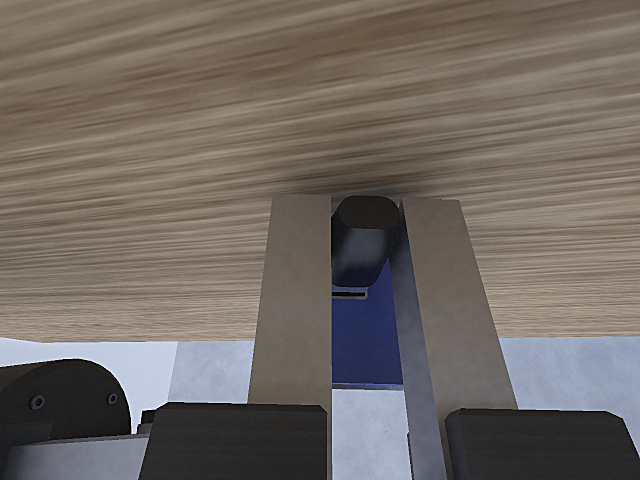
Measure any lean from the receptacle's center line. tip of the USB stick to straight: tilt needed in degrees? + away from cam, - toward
+4.1°
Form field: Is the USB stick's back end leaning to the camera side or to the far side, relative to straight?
The back end leans 4.1° to the far side.
